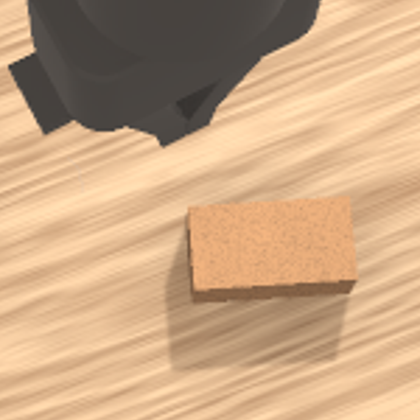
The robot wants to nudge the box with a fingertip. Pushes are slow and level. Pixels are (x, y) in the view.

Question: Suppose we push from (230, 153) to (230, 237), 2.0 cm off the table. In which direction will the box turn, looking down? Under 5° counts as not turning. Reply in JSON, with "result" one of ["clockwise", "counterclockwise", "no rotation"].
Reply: {"result": "counterclockwise"}
